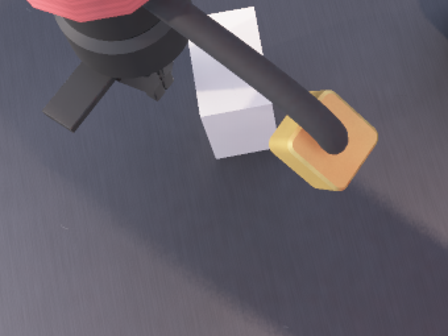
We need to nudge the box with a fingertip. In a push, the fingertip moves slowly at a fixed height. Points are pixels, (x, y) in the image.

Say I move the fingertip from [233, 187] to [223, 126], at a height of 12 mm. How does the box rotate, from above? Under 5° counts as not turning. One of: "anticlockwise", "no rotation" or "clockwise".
clockwise
